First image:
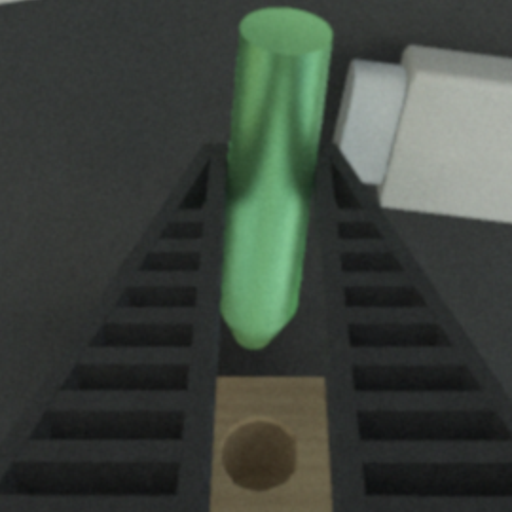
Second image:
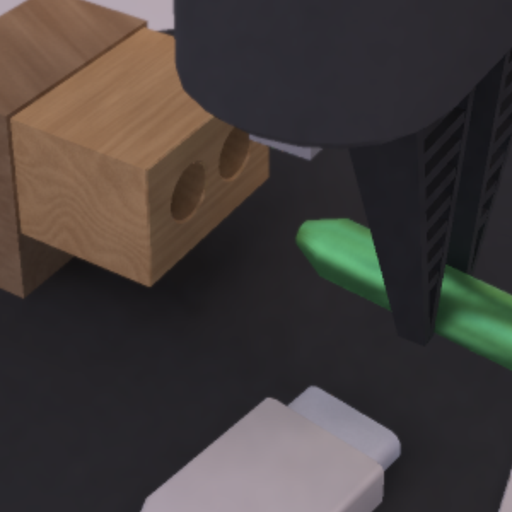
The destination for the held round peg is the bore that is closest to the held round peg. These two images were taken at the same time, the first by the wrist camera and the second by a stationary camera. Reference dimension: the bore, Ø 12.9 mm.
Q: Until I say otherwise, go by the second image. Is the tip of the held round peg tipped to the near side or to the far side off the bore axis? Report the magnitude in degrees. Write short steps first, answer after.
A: Tip at (304, 233)
30 mm back along its center line: (429, 293)
If it were straight, that would be at (436, 283)
The difference has a component of 2.6 px to the near side
At about 1.54 px/mm, that's 2.6 / 1.54 = 1.7 mm
Its back end leans asin(1.7 / 30) = 3° that way, so its tip points to the far side
=> 3° to the far side
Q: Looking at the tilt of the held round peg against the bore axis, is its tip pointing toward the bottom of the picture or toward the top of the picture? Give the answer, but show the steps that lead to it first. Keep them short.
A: Tip at (304, 233)
30 mm back along its center line: (429, 293)
If it were straight, that would be at (436, 283)
The difference has a component of 11.5 px toward the bottom of the picture
At about 5.2 px/mm, that's 11.5 / 5.2 = 2.2 mm
Its back end leans asin(2.2 / 30) = 4° that way, so its tip points toward the top of the picture
=> up
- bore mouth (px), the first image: (259, 452)
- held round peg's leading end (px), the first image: (252, 334)
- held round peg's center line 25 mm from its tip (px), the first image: (266, 210)
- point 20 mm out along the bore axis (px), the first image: (258, 368)
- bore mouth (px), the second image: (190, 192)
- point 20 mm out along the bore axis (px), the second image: (270, 222)
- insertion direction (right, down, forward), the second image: [-0.87, -0.28, 0.40]
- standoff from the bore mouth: 27.5 mm
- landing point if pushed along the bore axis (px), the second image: (192, 190)
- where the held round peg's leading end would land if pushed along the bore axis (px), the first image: (254, 451)
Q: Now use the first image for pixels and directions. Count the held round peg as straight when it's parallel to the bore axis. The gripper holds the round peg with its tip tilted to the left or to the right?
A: The tip is tilted to the left.
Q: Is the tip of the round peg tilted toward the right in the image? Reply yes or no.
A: no
